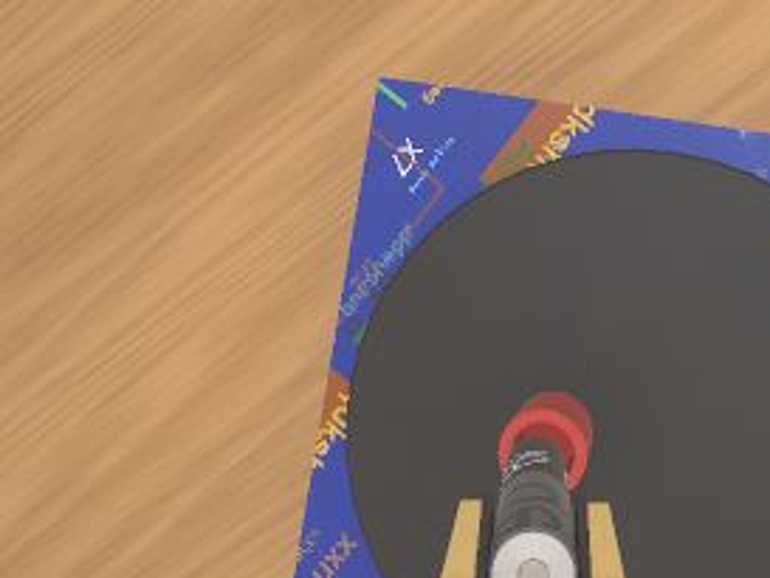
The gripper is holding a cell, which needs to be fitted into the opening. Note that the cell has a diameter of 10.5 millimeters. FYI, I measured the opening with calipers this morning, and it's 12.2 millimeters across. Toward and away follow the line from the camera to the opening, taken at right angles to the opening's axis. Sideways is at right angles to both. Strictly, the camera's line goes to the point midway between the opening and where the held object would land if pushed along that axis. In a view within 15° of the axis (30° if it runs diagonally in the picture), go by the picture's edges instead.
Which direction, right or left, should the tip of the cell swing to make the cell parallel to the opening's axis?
right

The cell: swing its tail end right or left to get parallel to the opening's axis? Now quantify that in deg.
left, 7°
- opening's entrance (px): (542,454)
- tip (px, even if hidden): (535,465)
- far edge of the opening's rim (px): (528,483)
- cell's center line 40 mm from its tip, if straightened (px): (491,555)
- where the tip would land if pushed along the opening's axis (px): (542,451)
